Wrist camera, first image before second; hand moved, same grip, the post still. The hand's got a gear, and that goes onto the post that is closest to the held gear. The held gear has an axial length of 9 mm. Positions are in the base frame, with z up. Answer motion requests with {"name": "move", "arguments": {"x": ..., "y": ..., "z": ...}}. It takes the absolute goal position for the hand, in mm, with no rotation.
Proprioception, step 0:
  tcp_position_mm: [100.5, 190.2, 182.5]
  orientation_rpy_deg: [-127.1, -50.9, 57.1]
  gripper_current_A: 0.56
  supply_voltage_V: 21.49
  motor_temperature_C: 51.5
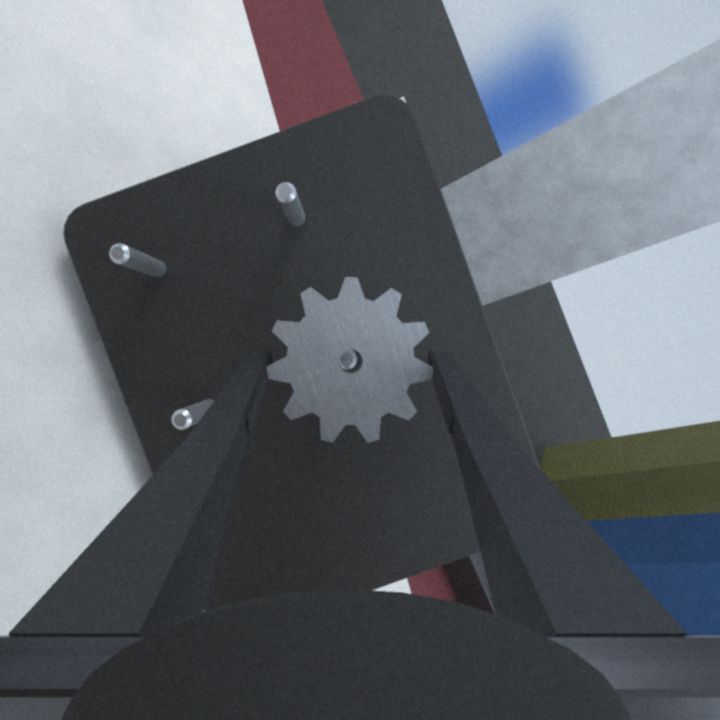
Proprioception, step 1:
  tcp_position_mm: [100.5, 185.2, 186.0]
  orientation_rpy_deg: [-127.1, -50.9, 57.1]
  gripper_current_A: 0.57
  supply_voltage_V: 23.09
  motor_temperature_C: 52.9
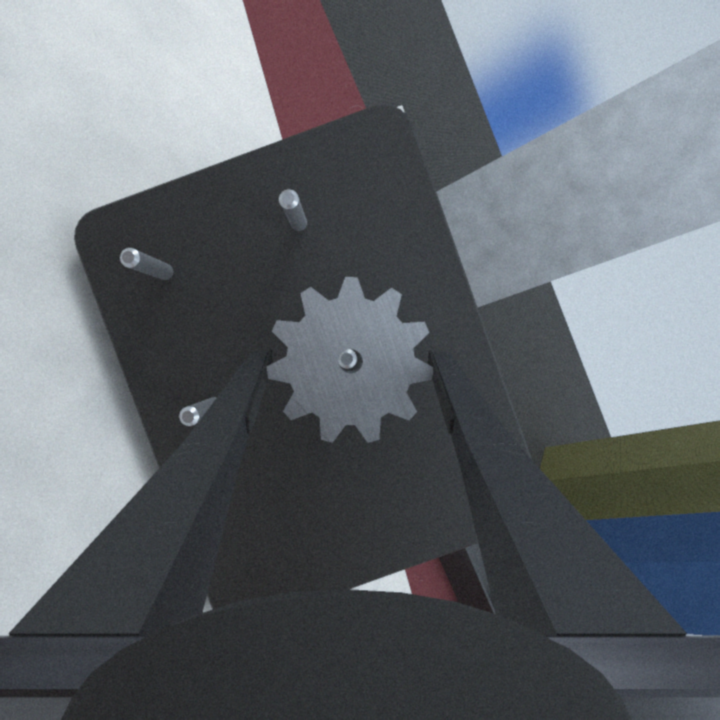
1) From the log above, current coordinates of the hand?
[100.5, 185.2, 186.0]
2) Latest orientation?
[-127.1, -50.9, 57.1]
